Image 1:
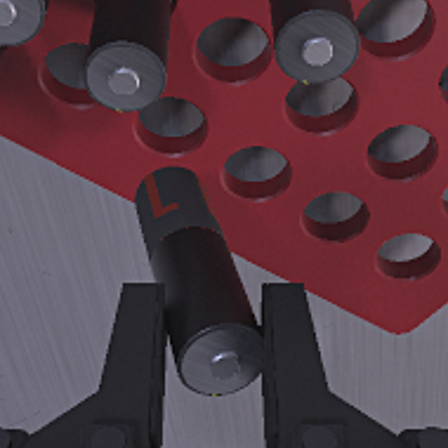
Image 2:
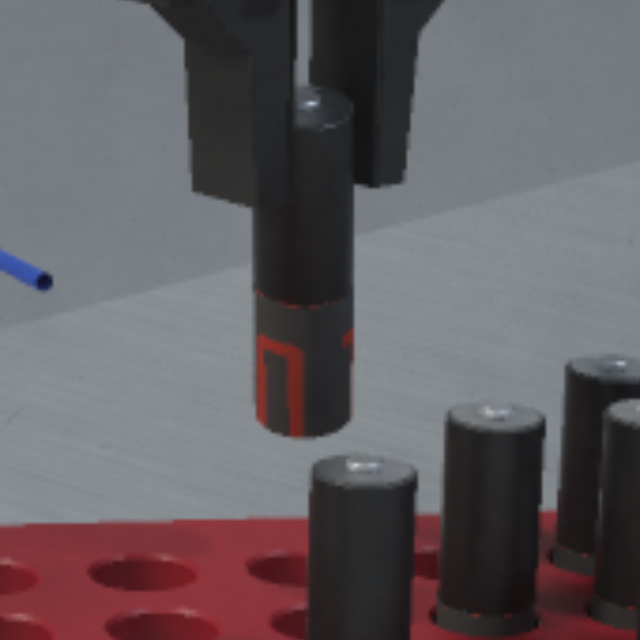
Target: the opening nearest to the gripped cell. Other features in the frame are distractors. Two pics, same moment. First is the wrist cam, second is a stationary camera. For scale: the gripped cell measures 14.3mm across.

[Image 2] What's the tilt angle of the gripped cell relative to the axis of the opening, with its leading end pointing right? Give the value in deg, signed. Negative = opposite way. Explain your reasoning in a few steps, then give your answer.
Leading end at (304, 414)
50 mm back along its center line: (302, 105)
If it were straight, that would be at (313, 76)
The difference has a component of 10.8 px left
At about 7.17 px/mm, that's 10.8 / 7.17 = 1.5 mm
Its rear end leans asin(1.5 / 50) = 2° that way, so its leading end points right
=> +2
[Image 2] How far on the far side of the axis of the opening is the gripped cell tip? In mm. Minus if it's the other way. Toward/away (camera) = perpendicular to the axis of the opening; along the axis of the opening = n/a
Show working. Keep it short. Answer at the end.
Image 2: leading end at (304, 414), opening at (299, 567)
Image 1: leading end at (170, 196), opening at (170, 127)
Let g be the gap along the axis, d the offset away from image 2's camera, and s the offset to the right in image 2
s ≈ 0.0 mm
In image 2 it looks 22.5 mm out along the axis: 0.94 g + 0.34 d = 22.5
In image 1 it looks 0.7 mm across the axis (right is positive): -0.65 d - 0.76 s = 0.7
Solving: g = 24.3 mm, d = -1.1 mm
=> -1.1
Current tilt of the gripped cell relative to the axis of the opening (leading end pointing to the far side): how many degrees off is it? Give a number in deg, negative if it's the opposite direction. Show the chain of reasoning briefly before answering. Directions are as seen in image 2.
If it were straight, the gripped cell would be seen about 73° from end-on
It's seen about 59° from end-on
Its rear end leans 73 - 59 = 14° to the near side, so its leading end points to the far side
=> +14
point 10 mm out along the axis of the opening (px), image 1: (168, 155)
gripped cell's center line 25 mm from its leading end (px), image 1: (193, 268)
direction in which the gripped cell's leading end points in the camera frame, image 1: [-0.20, -0.50, 0.84]
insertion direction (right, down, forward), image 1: [0.00, -0.65, 0.76]
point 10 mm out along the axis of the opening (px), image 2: (301, 504)
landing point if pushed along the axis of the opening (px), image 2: (299, 569)
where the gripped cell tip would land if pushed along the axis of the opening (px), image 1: (173, 125)
